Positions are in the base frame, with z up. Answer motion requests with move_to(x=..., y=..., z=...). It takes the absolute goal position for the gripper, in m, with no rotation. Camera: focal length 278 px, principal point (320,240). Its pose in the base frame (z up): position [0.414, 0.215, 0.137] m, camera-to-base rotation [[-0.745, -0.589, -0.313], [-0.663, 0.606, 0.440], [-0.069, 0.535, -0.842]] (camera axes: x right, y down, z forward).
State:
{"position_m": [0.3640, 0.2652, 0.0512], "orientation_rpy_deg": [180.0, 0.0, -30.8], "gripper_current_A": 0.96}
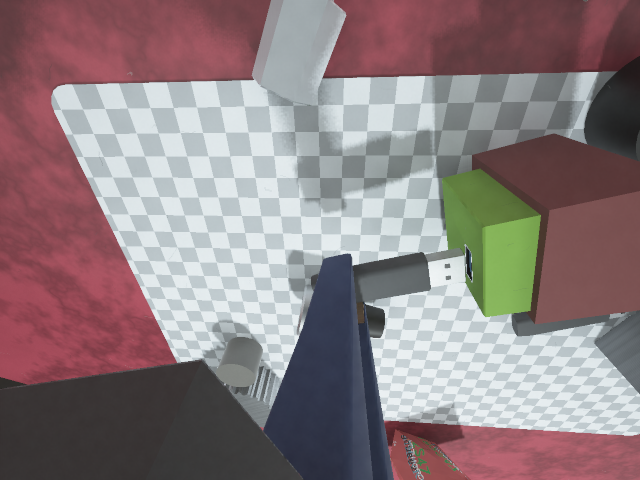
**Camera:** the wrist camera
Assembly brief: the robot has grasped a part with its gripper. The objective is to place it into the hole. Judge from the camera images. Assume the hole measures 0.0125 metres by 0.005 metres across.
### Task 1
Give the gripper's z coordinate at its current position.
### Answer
0.0512 m
